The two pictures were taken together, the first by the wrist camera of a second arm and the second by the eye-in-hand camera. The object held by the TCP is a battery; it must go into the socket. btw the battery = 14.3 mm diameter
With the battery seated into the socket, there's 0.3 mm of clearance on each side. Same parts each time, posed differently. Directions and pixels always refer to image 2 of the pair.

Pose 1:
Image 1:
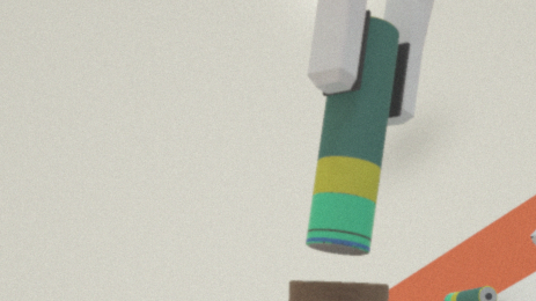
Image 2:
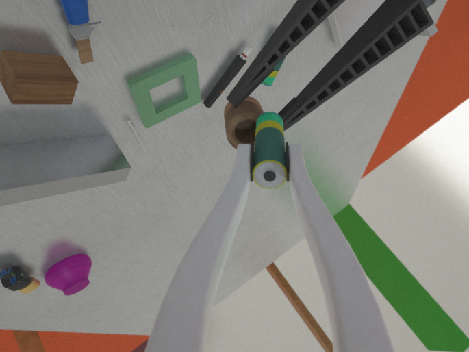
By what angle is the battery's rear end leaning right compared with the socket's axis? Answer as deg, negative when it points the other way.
-9
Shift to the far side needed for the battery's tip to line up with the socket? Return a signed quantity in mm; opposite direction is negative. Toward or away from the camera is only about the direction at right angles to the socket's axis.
5.1
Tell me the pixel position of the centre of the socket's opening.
(248, 132)

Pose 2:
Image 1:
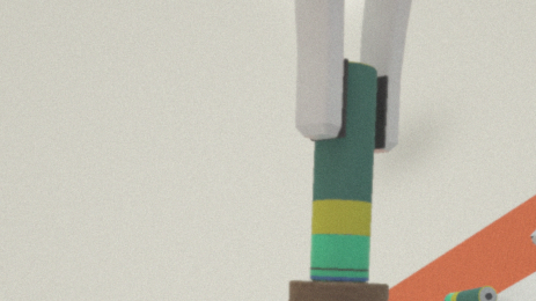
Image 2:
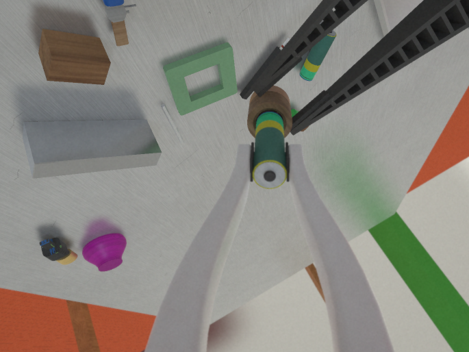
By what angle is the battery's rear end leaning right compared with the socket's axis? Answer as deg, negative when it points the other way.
0
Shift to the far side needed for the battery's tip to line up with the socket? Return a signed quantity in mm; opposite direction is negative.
0.0
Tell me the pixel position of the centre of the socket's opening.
(269, 123)

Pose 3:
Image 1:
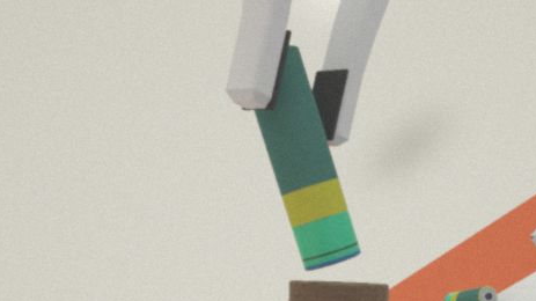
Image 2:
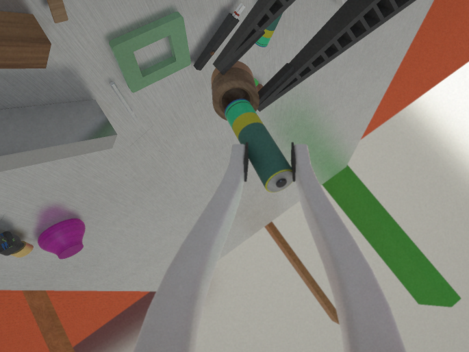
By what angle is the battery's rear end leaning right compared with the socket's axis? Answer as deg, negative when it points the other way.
15
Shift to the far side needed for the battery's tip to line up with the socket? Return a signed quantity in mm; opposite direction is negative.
-1.9
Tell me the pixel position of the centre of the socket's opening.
(236, 102)
